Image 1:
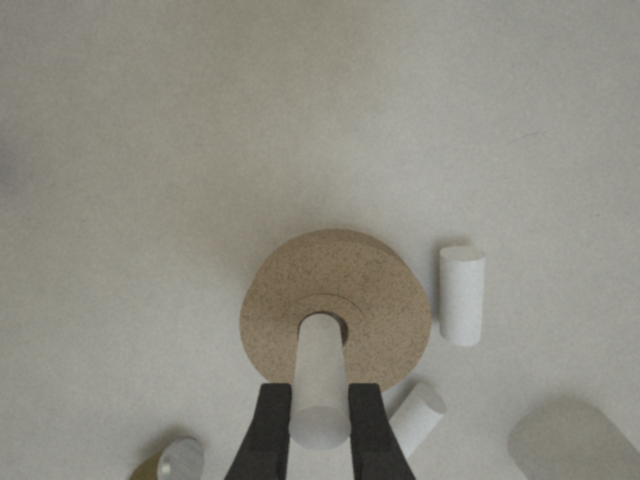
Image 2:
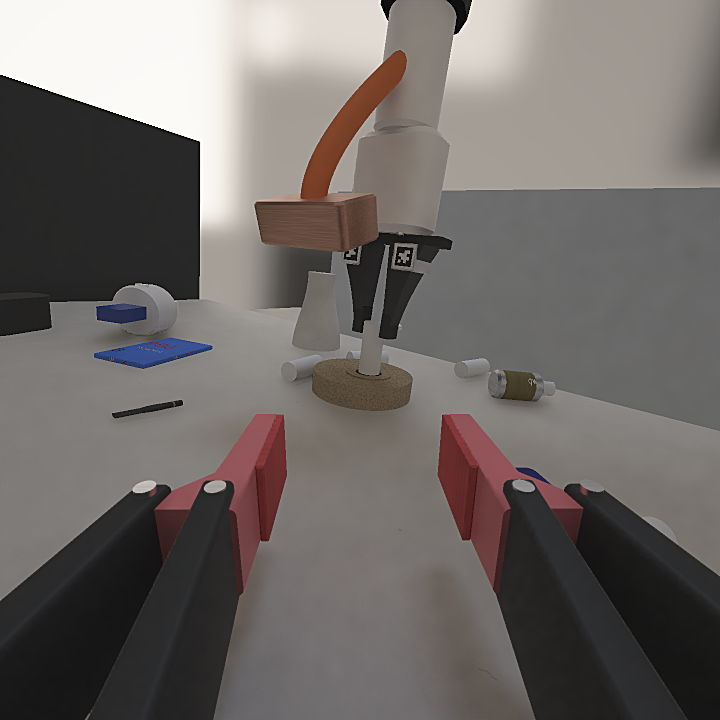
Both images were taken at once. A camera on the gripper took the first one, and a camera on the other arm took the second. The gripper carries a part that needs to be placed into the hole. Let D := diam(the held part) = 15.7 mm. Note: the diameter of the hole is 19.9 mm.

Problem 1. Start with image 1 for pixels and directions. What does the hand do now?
It's lined up and straight, so push it straight in.
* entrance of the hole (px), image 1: [323, 333]
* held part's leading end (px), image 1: [319, 331]
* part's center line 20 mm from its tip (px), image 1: [319, 372]
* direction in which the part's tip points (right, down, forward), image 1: [0.00, -0.31, 0.95]
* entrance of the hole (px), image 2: [368, 371]
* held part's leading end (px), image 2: [368, 372]
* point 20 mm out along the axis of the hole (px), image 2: [371, 346]
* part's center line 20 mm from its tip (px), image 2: [372, 346]
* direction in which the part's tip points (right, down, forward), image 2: [-0.11, 0.96, 0.25]
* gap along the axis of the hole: 0.3 mm
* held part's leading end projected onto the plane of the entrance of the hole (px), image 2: [368, 372]
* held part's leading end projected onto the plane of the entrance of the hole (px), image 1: [319, 330]
